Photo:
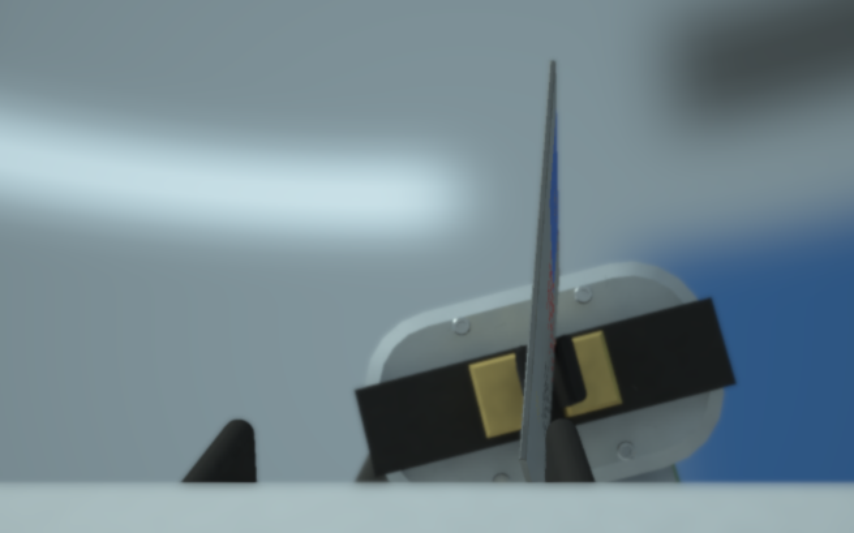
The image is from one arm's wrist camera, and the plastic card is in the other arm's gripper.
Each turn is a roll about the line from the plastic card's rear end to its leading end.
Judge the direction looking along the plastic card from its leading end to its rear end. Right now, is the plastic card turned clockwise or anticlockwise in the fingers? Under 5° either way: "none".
clockwise
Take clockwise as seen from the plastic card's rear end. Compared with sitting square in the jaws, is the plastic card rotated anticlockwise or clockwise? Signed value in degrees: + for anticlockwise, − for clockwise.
19
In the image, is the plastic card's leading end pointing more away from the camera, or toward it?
toward
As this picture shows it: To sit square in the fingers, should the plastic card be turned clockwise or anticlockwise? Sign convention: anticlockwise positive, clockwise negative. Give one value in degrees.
19
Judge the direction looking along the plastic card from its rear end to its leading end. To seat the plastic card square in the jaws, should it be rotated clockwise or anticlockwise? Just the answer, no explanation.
clockwise
